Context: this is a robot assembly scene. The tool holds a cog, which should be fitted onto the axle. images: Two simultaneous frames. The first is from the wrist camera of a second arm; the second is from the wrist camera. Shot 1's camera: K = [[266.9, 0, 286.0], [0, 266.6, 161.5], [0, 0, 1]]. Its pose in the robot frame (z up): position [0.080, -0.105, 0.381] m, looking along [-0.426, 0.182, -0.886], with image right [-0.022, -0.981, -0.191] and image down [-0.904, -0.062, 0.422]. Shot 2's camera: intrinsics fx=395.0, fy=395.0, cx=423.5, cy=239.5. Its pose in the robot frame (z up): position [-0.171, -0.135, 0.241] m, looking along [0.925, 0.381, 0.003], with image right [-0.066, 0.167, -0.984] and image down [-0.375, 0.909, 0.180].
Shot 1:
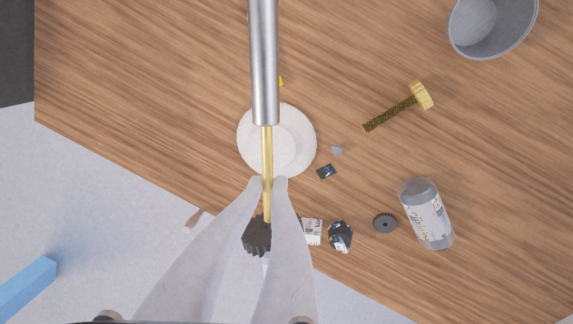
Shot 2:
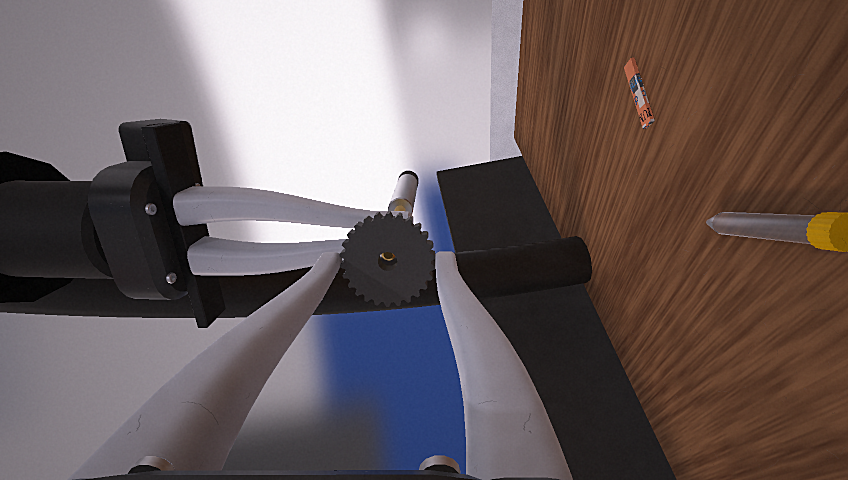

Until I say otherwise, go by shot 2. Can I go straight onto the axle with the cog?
No. Tilt the cog's back end 11° further from the camera, pivoting on its leading end. Shift the cog 0.6 mm to the left and 1.2 mm further from the camera. Then guide it straight on.
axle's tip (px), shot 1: [269, 221]
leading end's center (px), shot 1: [270, 226]
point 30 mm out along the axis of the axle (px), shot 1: [270, 262]
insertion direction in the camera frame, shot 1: [0.00, -0.94, -0.34]
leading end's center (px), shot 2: [389, 256]
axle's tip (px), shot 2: [388, 255]
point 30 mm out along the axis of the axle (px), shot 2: [378, 291]
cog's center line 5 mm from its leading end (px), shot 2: [388, 259]
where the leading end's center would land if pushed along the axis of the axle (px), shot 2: [390, 252]
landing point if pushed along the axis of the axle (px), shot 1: [270, 220]
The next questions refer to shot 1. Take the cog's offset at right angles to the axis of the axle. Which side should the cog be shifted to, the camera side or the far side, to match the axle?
The camera side, 0.8 mm.
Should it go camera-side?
Yes.
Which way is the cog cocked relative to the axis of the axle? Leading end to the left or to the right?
left
